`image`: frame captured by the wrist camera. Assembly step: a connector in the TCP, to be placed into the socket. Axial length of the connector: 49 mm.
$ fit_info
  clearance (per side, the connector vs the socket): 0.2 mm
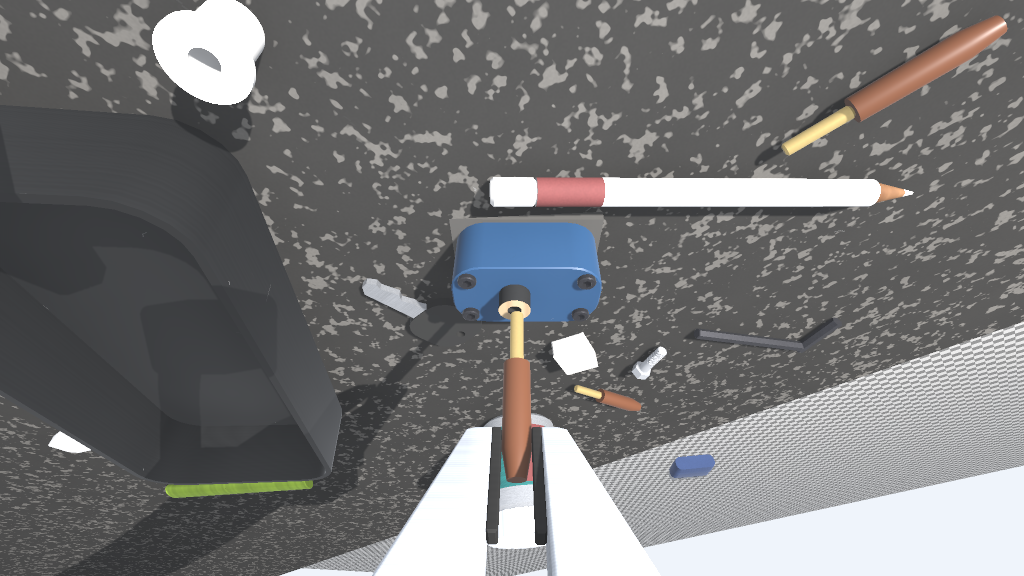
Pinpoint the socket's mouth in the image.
(514, 310)
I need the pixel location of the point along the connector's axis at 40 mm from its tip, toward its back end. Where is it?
(516, 440)
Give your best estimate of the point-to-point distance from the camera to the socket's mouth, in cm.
13.9 cm
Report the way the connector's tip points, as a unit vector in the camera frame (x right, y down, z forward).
[0.01, -0.77, 0.64]
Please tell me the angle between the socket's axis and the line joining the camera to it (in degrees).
52.9°
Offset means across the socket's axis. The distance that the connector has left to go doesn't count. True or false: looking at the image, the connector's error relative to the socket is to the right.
True
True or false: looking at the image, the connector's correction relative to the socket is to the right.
False
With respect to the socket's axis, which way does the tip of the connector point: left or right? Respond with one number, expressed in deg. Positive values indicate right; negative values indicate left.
0.0
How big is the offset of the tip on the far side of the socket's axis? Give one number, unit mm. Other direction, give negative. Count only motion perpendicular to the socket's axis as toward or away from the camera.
-0.7
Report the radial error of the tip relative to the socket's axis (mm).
1.0 mm
